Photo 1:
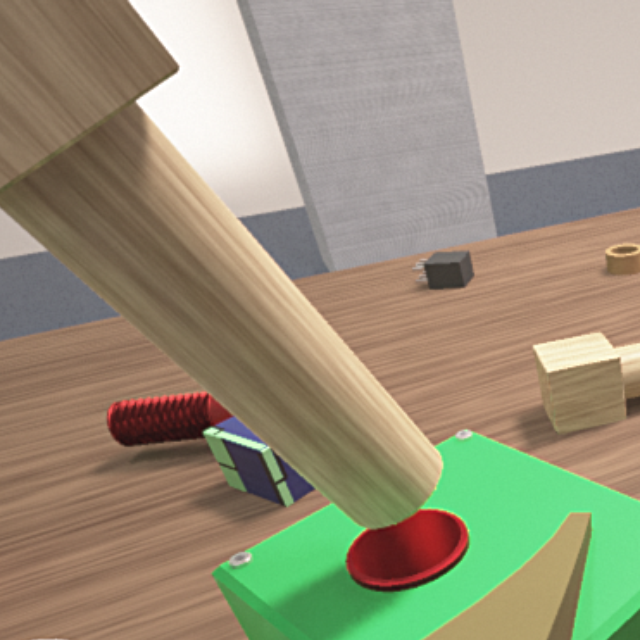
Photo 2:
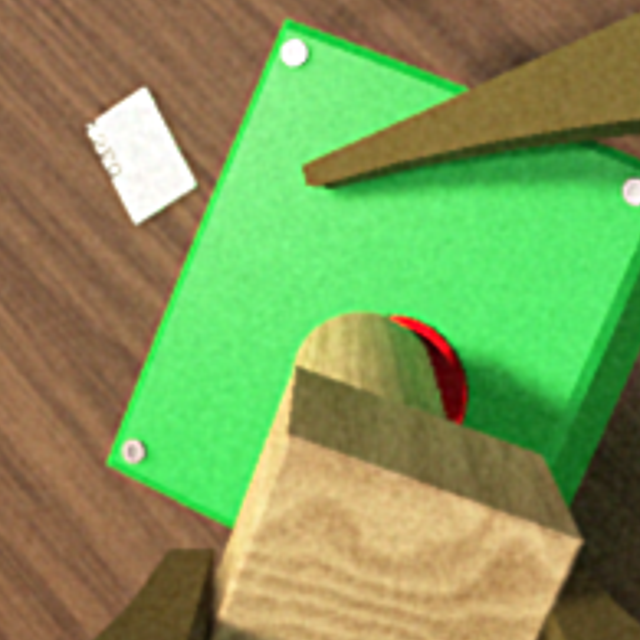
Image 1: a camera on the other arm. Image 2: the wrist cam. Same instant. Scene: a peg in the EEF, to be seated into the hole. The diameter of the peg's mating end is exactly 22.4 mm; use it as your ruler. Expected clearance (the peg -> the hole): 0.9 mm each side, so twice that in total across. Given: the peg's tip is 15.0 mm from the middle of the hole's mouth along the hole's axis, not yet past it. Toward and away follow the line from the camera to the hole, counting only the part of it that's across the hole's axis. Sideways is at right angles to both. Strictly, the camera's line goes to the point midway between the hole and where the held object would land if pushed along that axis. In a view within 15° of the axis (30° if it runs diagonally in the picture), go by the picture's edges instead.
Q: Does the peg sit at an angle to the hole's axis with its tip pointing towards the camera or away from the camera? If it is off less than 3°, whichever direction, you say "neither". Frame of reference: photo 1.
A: away

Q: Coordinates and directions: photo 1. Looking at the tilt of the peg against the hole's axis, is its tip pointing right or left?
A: right

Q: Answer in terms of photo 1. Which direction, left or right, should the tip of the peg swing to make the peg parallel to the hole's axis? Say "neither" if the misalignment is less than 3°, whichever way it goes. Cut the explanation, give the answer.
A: left

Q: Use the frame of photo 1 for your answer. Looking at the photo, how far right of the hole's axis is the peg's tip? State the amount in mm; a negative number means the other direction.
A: 2.3

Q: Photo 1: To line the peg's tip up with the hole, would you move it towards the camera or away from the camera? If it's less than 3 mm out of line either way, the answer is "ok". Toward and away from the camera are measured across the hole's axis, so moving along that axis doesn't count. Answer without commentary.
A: ok

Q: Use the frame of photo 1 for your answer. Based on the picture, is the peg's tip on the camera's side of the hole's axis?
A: yes
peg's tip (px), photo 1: [400, 490]
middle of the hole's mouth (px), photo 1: [407, 543]
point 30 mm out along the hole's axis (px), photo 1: [367, 427]
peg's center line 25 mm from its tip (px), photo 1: [321, 410]
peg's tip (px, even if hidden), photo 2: [362, 377]
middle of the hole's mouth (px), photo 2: [388, 393]
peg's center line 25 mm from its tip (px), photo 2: [364, 414]
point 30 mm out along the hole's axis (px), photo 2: [331, 398]
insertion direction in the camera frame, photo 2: [0.32, -0.10, 0.94]
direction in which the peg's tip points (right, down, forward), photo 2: [0.00, -0.30, 0.95]
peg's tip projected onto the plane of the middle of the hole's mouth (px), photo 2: [388, 375]
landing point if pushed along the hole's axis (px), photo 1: [418, 544]

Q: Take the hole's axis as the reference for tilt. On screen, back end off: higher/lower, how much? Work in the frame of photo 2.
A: Lower, 13°

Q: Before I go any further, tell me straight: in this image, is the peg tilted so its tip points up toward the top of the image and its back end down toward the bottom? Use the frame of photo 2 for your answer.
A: Yes
